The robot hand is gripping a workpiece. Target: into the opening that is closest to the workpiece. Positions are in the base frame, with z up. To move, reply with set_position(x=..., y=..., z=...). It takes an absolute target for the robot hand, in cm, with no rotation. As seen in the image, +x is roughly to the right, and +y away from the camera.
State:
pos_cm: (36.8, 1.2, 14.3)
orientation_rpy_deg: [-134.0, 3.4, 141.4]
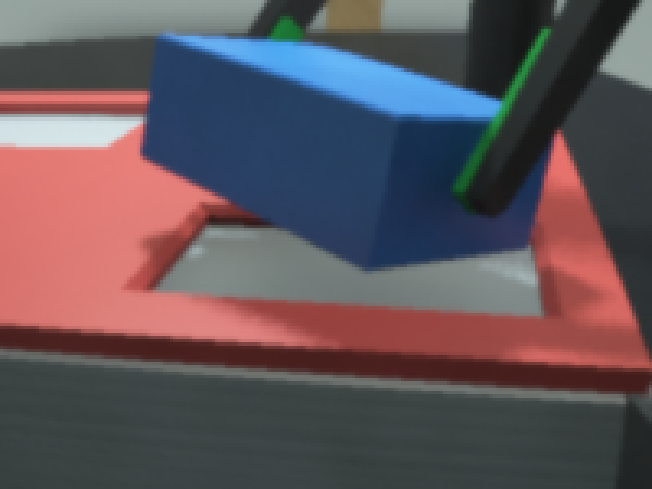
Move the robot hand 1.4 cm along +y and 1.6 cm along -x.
set_position(x=35.2, y=2.6, z=14.3)
